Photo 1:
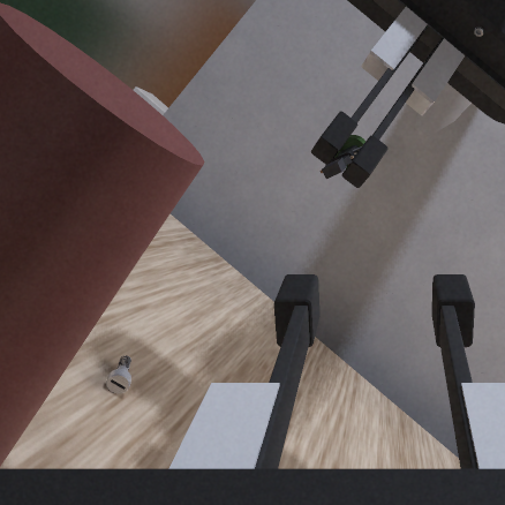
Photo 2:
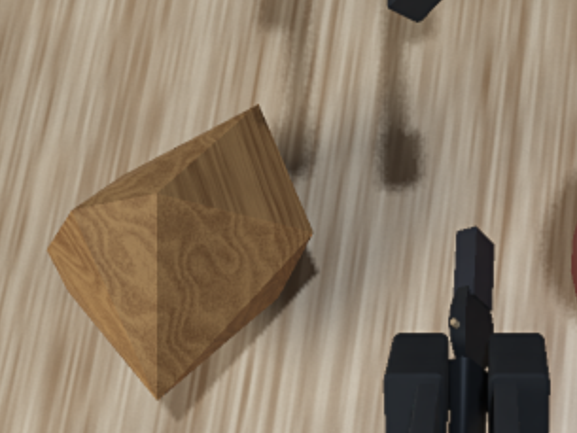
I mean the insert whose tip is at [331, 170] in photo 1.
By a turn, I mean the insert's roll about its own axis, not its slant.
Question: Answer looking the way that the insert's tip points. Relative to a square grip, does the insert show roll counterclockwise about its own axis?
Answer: yes
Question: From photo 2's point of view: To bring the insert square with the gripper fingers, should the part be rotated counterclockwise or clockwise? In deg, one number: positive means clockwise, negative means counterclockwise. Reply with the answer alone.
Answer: 27.9
